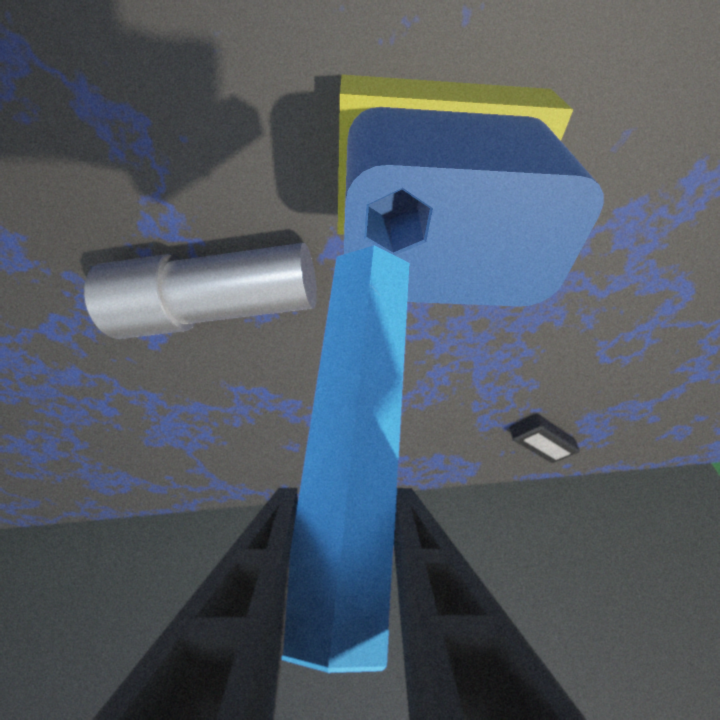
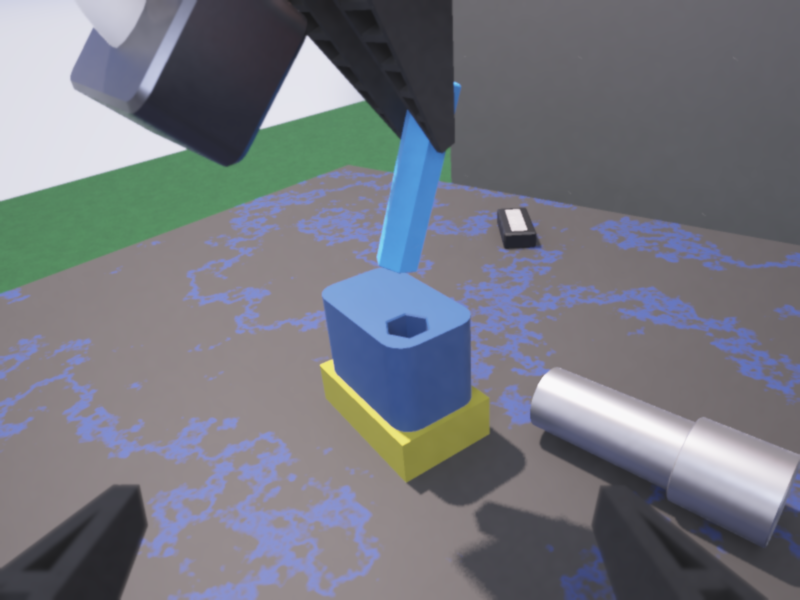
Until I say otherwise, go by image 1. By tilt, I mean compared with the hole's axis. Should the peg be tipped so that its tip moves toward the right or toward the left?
Its tip should move toward the left.
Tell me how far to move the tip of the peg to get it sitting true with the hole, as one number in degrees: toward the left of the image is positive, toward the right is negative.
8°
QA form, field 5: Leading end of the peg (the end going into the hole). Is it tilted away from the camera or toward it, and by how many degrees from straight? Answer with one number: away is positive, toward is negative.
-15°
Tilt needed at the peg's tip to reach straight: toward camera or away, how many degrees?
Away, 15°
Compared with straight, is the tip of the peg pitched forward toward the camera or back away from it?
The tip is pitched forward toward the camera.
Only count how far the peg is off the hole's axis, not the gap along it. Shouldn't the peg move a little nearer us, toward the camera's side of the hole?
No
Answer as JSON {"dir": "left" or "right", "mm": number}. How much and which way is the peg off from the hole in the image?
{"dir": "left", "mm": 6.4}
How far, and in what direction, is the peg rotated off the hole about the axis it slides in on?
2 degrees counterclockwise
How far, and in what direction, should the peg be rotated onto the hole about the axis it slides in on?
2 degrees clockwise
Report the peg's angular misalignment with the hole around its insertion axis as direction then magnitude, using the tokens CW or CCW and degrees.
CCW 2
